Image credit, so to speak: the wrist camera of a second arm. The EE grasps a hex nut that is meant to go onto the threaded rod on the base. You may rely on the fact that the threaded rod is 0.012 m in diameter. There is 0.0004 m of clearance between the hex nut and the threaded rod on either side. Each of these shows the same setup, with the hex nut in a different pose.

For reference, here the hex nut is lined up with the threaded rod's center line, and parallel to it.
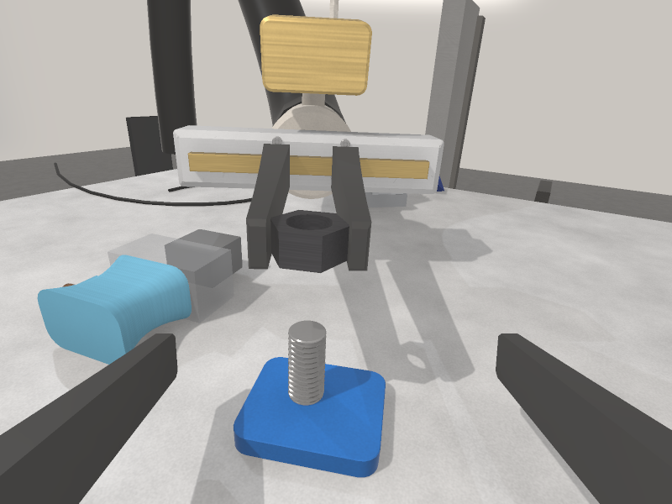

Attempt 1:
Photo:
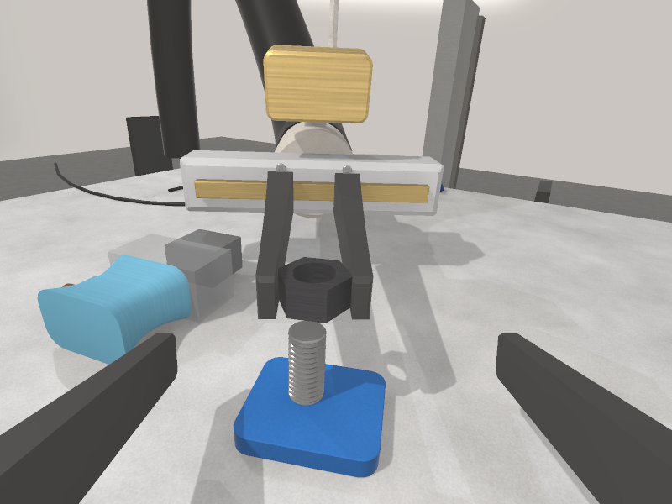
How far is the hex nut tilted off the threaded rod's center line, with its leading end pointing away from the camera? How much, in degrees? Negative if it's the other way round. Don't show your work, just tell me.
+0.5
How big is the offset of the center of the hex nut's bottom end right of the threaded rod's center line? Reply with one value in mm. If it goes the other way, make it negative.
+1.9
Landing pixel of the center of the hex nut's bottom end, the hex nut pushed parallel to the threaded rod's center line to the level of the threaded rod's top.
(313, 330)
